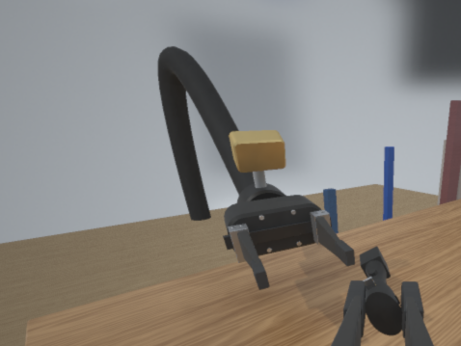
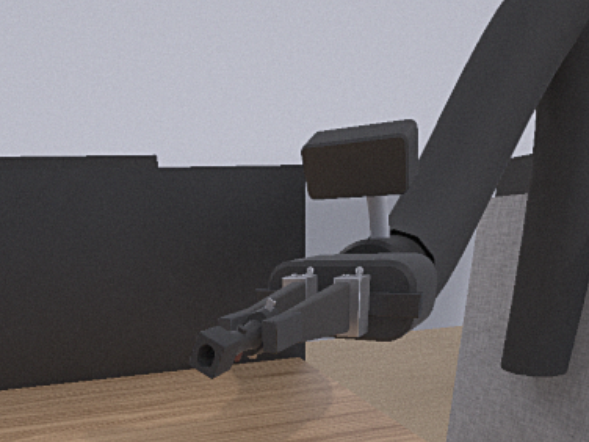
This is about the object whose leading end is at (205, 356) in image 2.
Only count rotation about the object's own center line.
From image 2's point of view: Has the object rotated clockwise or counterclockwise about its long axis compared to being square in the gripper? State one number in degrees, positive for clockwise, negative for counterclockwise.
+26

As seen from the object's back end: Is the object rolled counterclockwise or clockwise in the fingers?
counterclockwise

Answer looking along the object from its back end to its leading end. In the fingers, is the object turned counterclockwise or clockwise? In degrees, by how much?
counterclockwise, 26°
